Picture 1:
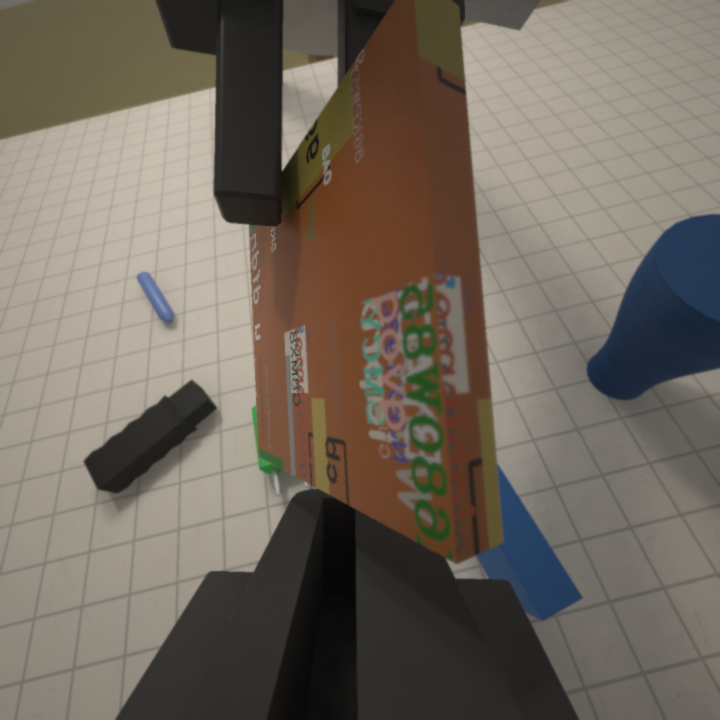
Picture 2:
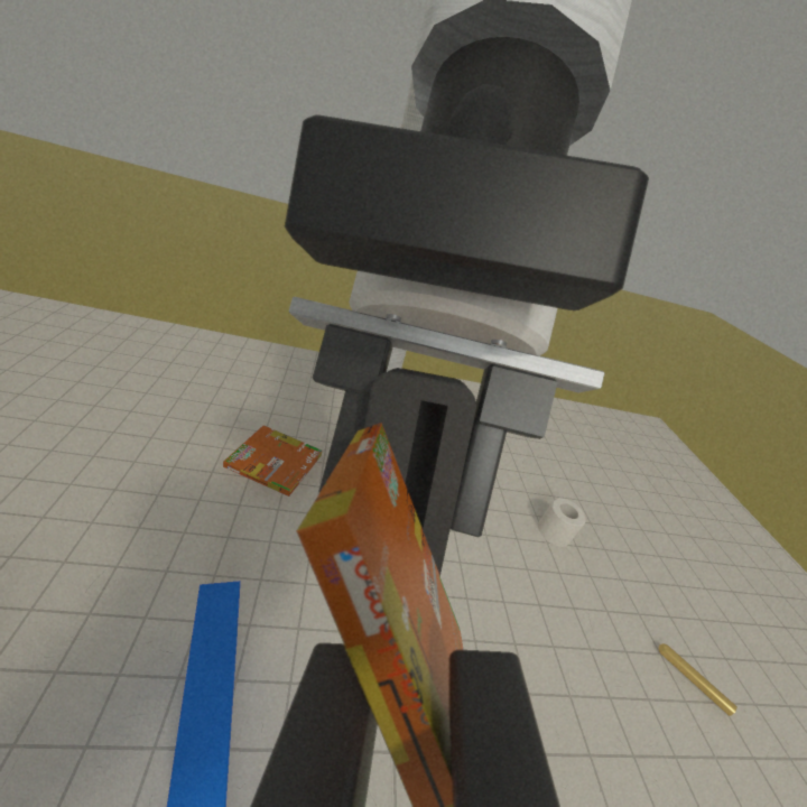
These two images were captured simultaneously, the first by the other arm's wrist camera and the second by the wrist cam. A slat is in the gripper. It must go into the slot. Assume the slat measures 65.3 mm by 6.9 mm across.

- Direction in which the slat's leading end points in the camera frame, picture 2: [0.03, -0.13, 0.99]
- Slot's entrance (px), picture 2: (413, 506)
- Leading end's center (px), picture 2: (410, 532)
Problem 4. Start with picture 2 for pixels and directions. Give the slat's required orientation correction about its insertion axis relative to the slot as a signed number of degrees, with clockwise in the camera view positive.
31°
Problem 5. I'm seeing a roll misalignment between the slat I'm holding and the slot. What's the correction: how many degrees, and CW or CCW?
31° CW
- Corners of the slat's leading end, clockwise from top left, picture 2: (357, 430), (381, 422), (460, 628), (437, 635)
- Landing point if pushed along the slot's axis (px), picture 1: (331, 556)
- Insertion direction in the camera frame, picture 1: [0.01, 1.00, -0.06]
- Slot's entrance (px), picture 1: (330, 565)
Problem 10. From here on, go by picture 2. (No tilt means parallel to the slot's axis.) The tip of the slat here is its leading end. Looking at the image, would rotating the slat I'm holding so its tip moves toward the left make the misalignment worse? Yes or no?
Yes
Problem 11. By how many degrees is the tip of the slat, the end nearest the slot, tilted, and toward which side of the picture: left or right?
3° to the left
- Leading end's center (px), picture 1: (331, 482)
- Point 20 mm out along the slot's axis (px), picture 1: (330, 443)
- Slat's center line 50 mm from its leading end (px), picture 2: (409, 676)
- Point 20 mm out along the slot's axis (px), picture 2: (410, 535)
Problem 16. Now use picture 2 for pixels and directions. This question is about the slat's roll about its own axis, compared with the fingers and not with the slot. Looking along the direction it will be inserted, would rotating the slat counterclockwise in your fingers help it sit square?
No
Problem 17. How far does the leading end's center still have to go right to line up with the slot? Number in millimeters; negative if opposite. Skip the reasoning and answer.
0
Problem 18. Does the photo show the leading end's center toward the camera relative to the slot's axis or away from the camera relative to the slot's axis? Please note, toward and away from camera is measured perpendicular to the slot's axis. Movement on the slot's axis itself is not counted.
Away
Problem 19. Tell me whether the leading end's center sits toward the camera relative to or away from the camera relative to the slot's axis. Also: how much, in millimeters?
Away, 3 mm
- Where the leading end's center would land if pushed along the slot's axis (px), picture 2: (412, 514)
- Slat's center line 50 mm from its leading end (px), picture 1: (316, 208)
